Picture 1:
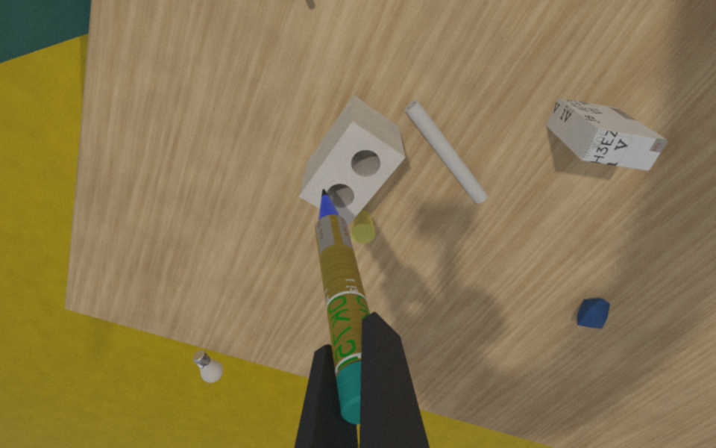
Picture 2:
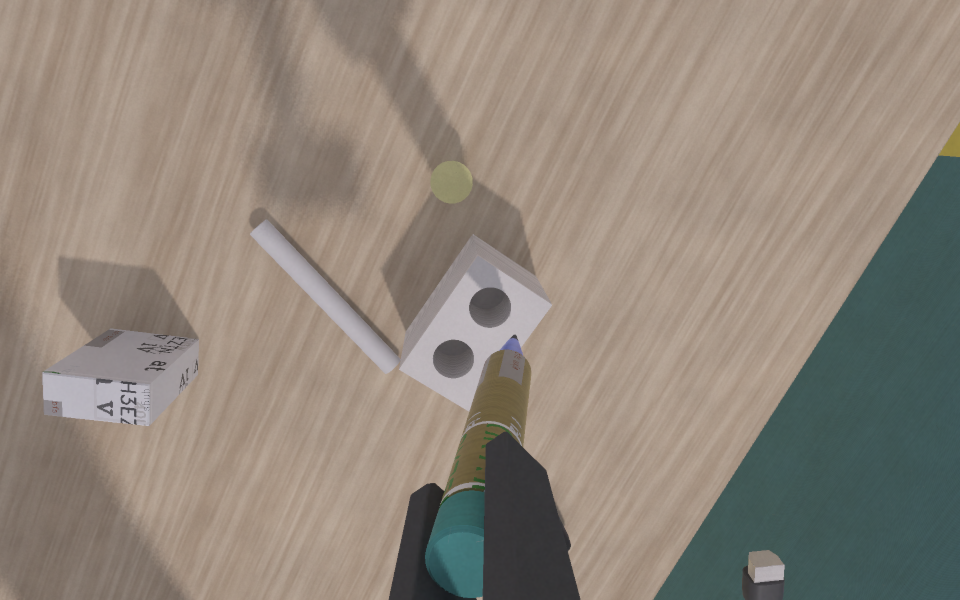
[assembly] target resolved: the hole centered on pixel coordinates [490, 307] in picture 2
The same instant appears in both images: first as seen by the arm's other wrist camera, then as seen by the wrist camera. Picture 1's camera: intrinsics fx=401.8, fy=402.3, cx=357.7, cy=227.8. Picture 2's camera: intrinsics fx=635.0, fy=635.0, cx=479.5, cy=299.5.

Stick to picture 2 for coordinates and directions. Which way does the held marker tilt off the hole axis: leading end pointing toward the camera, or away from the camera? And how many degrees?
Away, 3°
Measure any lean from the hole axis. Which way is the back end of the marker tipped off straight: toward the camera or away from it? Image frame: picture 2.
The back end is tipped toward the camera.
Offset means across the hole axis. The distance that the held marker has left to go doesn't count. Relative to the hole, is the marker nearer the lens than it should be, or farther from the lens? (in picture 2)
Farther
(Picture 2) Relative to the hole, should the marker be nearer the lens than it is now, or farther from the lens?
Nearer
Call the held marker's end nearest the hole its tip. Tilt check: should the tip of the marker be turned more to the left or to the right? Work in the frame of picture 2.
left
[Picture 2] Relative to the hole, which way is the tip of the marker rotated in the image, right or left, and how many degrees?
Right, 9 degrees
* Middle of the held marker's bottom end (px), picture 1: (323, 190)
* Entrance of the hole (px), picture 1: (340, 196)
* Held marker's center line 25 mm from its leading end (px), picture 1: (328, 212)
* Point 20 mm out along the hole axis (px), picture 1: (339, 212)
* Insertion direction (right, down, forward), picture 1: [0.00, -0.58, 0.81]
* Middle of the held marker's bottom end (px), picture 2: (514, 336)
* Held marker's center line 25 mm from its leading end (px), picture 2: (510, 357)
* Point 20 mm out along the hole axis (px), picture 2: (493, 322)
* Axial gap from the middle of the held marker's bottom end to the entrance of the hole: 0.95 cm
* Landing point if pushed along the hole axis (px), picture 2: (512, 329)
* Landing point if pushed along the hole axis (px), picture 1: (324, 182)
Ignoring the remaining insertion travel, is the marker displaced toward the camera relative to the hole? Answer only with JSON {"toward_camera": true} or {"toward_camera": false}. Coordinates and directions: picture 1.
{"toward_camera": true}
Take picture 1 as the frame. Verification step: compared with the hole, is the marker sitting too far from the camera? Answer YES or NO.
NO
